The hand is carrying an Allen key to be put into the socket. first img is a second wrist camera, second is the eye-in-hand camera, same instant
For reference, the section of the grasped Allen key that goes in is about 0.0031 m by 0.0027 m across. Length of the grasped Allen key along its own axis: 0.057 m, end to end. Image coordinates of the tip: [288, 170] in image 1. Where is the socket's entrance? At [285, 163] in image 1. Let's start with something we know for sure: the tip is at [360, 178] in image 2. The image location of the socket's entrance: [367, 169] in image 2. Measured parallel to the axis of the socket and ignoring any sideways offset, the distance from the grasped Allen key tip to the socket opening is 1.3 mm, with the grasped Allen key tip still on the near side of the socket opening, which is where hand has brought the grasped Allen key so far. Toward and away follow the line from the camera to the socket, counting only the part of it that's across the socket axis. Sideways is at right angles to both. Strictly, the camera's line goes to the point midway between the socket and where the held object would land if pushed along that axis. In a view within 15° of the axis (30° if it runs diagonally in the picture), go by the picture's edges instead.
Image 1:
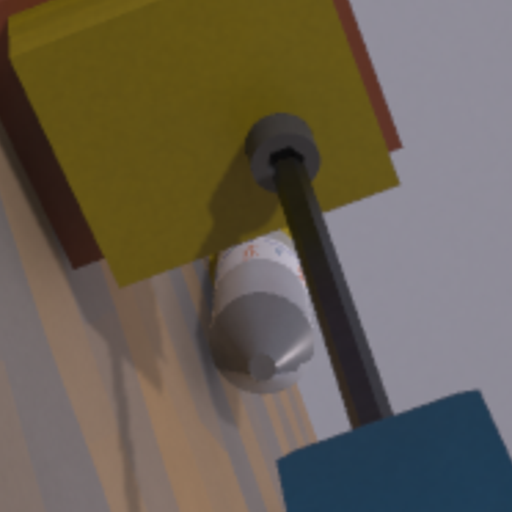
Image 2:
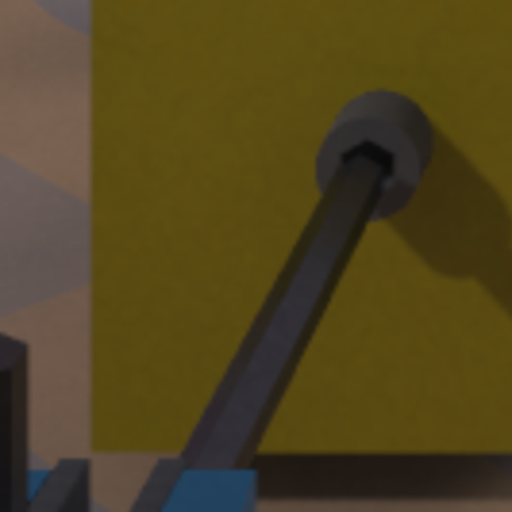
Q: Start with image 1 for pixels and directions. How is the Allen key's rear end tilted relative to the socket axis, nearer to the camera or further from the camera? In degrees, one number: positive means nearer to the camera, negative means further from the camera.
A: -0.1
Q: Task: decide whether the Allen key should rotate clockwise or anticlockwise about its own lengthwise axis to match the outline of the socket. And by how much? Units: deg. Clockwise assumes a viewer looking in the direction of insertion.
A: 0.0°
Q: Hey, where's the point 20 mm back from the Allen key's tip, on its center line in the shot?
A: [332, 300]
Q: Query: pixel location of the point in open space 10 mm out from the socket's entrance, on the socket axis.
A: [305, 223]
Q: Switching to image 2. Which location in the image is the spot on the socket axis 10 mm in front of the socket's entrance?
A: [324, 252]
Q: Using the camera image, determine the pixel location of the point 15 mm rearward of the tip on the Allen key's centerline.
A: [292, 310]
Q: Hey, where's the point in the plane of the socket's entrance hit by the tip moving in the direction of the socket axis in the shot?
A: [366, 168]
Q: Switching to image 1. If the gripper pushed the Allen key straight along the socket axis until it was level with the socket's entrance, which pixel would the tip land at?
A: [286, 163]
